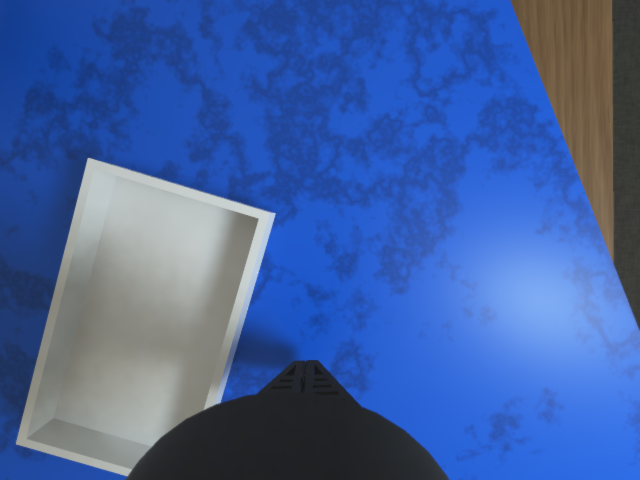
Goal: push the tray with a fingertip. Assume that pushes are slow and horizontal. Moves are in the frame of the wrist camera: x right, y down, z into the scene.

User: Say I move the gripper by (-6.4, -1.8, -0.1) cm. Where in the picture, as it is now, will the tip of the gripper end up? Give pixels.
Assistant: (175, 335)

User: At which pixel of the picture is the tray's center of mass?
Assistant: (154, 322)

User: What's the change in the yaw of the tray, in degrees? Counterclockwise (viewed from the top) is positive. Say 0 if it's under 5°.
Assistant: 0

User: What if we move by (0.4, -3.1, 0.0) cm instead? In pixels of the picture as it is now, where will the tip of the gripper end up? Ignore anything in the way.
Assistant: (314, 309)
